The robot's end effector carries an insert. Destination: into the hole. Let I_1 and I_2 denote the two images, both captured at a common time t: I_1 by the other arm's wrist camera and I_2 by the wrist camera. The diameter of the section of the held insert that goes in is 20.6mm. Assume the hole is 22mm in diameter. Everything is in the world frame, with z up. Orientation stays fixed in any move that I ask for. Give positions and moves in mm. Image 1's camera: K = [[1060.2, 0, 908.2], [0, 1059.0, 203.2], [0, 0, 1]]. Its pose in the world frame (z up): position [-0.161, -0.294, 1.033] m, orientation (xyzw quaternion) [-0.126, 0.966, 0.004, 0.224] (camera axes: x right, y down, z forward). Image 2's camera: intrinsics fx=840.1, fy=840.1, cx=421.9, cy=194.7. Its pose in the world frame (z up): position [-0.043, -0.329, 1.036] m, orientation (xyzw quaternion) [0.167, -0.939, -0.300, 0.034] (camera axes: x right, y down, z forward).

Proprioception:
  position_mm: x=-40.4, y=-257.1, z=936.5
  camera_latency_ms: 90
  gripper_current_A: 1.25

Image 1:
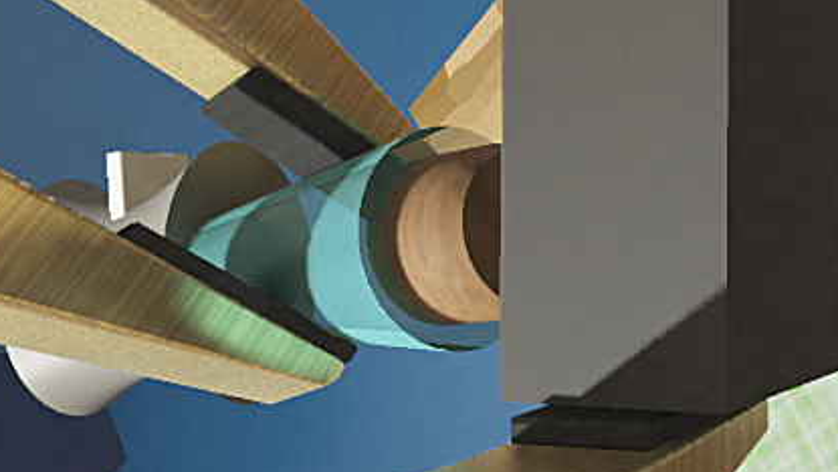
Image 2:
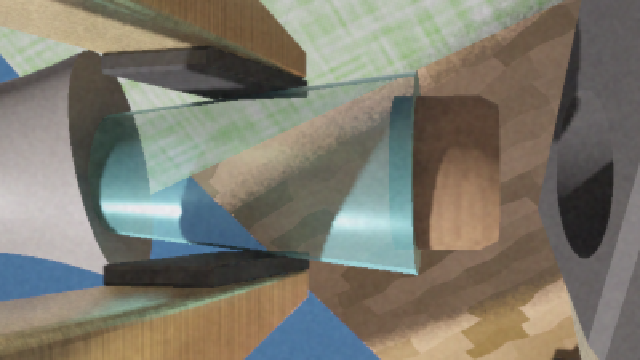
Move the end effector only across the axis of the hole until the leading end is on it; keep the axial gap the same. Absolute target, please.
x=-40.4, y=-259.3, z=940.1
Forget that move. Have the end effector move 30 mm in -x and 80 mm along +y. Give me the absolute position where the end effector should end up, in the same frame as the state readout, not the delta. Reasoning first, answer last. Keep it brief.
Now at x=-40.4, y=-257.1, z=936.5
Move by x=-30.0, y=80.0, z=0.0
x: -40.4 - 30.0 = -70.4
y: -257.1 + 80.0 = -177.1
z: 936.5 + 0.0 = 936.5
Answer: x=-70.4, y=-177.1, z=936.5
